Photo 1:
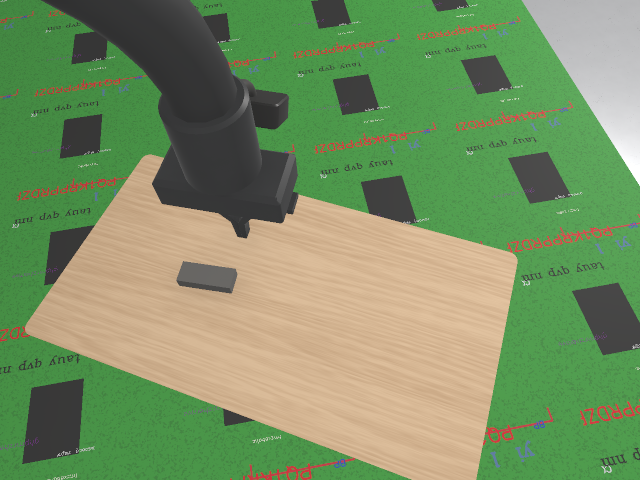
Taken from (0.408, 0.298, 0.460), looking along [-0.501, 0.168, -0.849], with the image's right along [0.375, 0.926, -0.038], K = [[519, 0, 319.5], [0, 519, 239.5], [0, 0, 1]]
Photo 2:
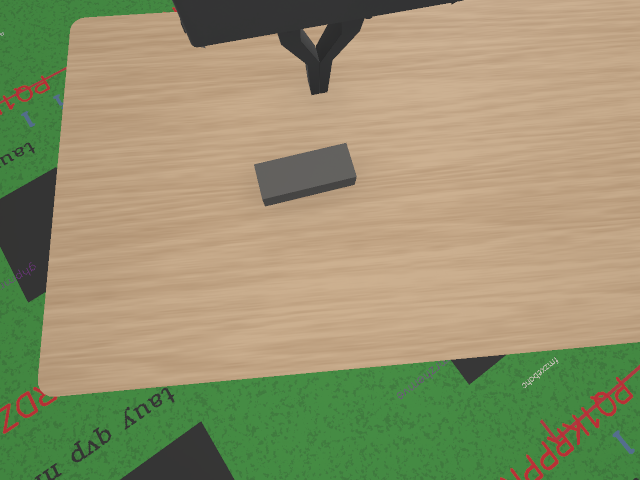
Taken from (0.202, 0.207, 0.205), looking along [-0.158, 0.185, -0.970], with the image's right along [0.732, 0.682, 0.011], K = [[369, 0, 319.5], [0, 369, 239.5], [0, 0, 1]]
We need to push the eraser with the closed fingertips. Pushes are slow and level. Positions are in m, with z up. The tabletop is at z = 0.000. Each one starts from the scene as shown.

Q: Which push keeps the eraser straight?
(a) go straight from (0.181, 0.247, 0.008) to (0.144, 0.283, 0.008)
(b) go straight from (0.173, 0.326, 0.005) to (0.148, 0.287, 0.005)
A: (b)

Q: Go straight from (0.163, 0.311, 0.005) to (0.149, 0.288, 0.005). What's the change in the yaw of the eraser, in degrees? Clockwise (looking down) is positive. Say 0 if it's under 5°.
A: 0

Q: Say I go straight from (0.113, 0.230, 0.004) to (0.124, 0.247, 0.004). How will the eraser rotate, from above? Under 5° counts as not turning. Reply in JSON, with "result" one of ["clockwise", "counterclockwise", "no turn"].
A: {"result": "no turn"}

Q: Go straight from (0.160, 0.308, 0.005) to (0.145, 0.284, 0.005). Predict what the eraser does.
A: It slides along with almost no turn.

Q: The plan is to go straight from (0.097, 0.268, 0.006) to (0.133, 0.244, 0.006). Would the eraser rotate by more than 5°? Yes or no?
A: Yes

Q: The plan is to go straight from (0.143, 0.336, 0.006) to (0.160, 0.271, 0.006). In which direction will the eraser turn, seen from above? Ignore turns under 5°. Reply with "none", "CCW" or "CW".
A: CW

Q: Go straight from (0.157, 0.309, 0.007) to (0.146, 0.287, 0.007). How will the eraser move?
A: It slides along with almost no turn.

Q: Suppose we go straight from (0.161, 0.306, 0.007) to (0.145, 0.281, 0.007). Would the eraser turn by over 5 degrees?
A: No

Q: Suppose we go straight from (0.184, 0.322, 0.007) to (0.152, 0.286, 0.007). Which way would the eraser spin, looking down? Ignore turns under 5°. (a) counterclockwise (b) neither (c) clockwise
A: b
